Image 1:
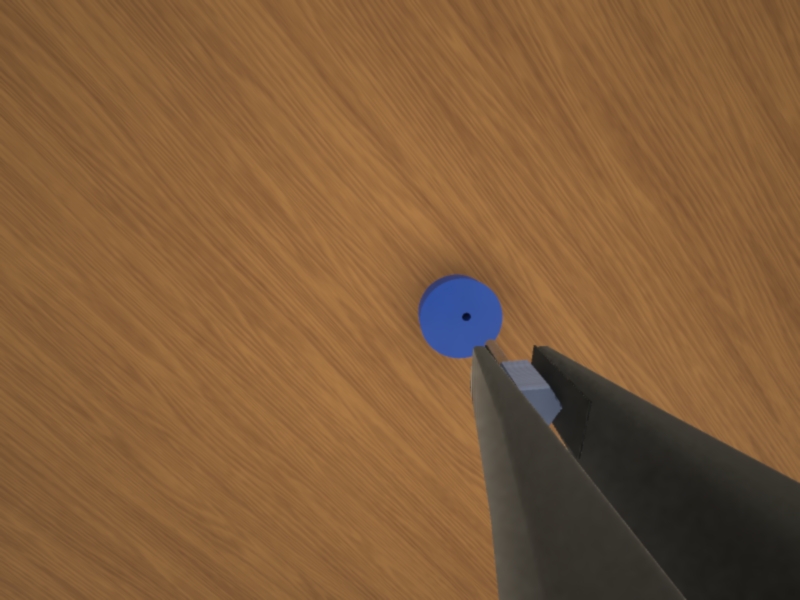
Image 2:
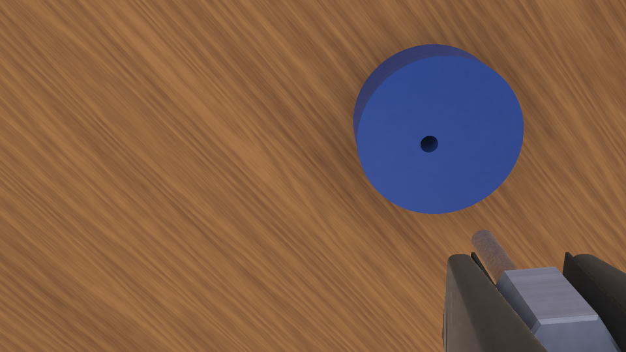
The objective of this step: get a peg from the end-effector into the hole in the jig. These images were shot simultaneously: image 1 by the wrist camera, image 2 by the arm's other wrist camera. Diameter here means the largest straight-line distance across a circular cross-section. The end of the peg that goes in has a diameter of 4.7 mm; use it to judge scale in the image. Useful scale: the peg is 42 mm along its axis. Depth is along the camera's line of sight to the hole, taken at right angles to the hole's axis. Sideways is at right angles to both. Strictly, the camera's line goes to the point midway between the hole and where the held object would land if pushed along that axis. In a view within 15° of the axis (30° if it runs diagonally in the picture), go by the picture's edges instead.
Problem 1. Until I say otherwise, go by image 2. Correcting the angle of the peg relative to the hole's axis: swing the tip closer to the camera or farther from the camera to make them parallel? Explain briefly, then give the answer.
If it were straight, the peg would be seen about 32° from end-on
It's seen about 28° from end-on
Its tail end leans 32 - 28 = 4° closer to the camera, so its tip points farther from the camera
So: closer
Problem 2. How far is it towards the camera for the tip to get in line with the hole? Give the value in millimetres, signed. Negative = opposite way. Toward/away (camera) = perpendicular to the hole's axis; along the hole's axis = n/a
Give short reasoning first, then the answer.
Image 2: tip at [482, 240], hole at [429, 144]
Image 1: tip at [490, 344], hole at [466, 316]
Let g be the gap along the axis, d the offset away from image 2's camera, and s the offset to the right in image 2
s ≈ -0.1 mm
In image 2 it looks 22.6 mm out along the axis: 0.37 g + 0.93 d = 22.6
In image 1 it looks 14.5 mm out along the axis: 0.32 g - 0.94 d - 0.14 s = 14.5
Solving: g = 53.8 mm, d = 2.9 mm
So: 2.9
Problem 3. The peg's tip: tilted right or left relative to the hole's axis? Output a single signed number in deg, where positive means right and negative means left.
-3
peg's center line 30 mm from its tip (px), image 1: [517, 385]
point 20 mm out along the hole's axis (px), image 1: [474, 326]
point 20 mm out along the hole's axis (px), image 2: [443, 169]
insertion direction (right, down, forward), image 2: [0.00, -0.37, 0.93]
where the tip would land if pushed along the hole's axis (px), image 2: [433, 152]
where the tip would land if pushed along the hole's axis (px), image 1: [464, 312]
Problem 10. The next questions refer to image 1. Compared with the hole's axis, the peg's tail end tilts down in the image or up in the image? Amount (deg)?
down, 5°
